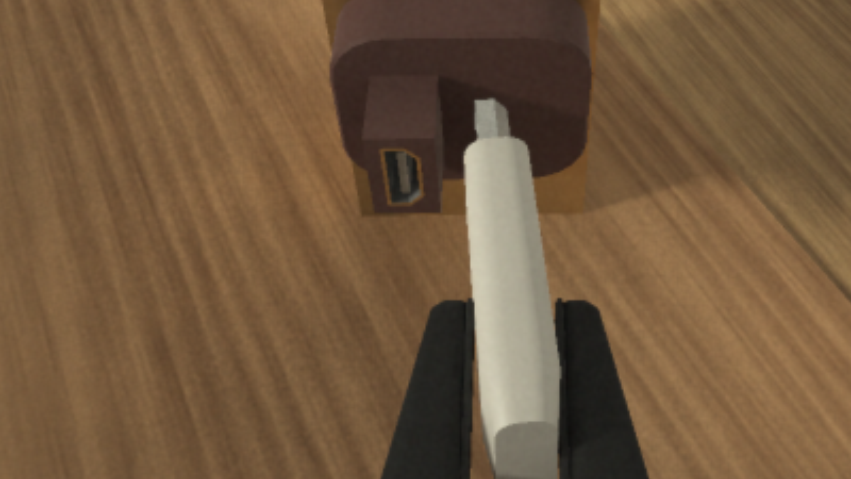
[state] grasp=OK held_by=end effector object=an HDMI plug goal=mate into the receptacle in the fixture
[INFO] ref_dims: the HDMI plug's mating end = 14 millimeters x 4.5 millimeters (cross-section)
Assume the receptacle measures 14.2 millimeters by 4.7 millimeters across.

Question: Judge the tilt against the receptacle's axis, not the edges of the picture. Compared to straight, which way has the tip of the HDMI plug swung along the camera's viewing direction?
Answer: Away from the camera
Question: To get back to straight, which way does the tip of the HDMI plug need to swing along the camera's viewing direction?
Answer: Toward the camera
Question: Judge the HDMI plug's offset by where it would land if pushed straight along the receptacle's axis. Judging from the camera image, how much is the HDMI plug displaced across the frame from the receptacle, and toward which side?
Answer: 12.9 mm toward the right
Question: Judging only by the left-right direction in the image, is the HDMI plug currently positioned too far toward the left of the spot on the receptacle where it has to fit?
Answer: No
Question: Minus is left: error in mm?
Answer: 12.9 mm
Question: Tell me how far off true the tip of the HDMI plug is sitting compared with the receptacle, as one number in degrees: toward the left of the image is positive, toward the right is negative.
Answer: 4°
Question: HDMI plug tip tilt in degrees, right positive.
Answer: -4
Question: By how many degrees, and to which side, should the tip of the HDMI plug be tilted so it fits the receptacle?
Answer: 4° to the right
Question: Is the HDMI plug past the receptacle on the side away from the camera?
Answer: No
